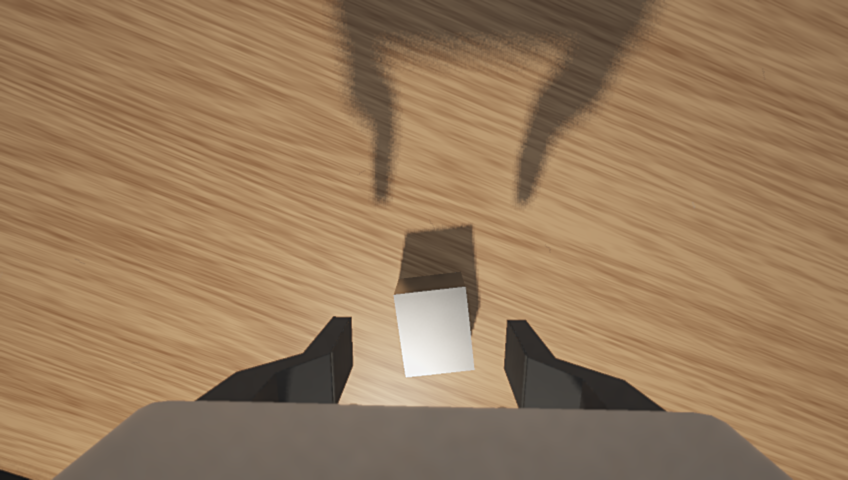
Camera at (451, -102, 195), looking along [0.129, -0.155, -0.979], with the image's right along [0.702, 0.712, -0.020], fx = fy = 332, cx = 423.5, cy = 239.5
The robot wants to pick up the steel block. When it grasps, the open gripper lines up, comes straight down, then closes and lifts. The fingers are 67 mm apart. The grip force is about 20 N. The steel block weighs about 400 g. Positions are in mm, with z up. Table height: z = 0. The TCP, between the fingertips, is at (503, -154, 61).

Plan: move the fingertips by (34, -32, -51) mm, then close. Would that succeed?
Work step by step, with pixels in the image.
Open fingertips: (376, 370) and (485, 372)
Their height above the table: 10 mm
Way in: clear.
The fingers overlap it by 17 mm from their tips.
They meet a corner or a slope.
That's too steep for friction to hold.
Answer: No

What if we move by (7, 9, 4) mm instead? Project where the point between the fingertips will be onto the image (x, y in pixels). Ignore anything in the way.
(454, 346)

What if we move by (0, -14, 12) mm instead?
(404, 379)
